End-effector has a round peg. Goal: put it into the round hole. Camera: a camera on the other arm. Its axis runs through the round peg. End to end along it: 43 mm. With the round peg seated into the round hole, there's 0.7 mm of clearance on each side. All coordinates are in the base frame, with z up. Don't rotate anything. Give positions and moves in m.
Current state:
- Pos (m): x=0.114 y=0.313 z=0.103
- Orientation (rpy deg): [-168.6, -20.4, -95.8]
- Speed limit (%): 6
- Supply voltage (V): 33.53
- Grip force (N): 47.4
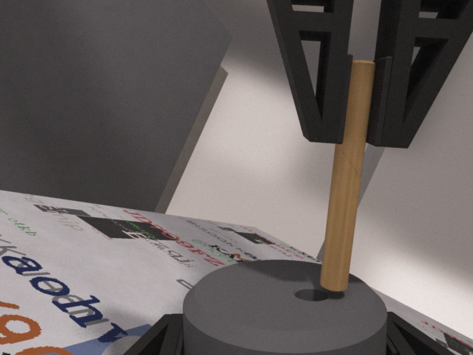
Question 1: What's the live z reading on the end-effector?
0.103 m

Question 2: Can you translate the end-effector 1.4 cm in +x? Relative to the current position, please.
x=0.014 y=0.000 z=0.000
